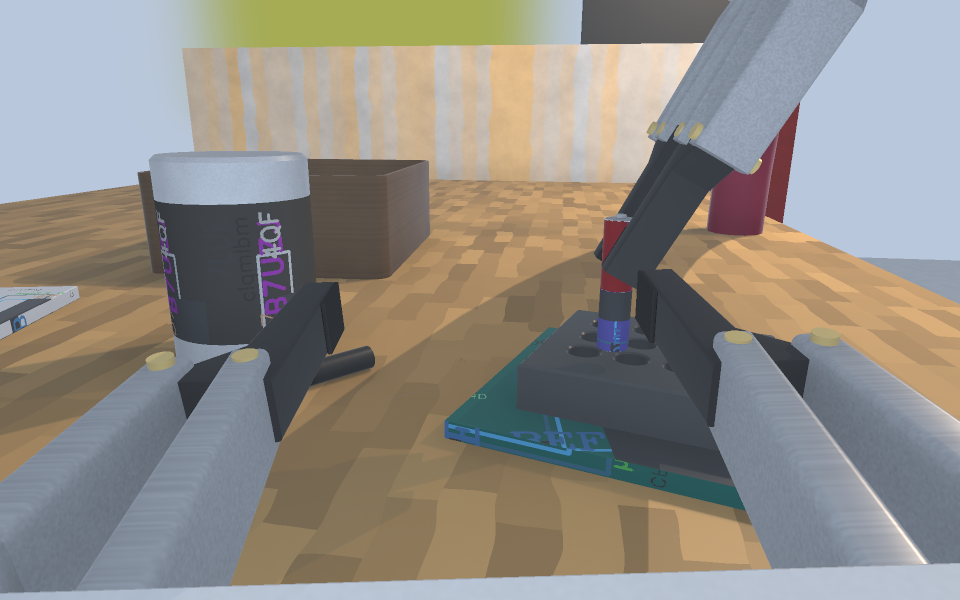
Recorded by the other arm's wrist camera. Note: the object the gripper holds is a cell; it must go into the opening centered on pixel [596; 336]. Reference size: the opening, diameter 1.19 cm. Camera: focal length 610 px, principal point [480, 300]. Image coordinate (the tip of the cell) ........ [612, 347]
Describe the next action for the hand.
Shift the cell 5.9 mm left and 27.7 mm farther from the camera. Then slide it straight in.
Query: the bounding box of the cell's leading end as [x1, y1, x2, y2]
[597, 342, 627, 352]
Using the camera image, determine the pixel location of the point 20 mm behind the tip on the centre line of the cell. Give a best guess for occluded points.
[616, 290]
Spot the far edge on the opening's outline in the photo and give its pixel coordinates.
[596, 331]
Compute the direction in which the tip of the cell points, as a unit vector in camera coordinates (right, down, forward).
[-0.01, 0.96, 0.27]
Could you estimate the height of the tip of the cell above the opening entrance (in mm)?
6.2
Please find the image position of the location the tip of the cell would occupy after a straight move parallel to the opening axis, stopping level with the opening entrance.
[610, 364]
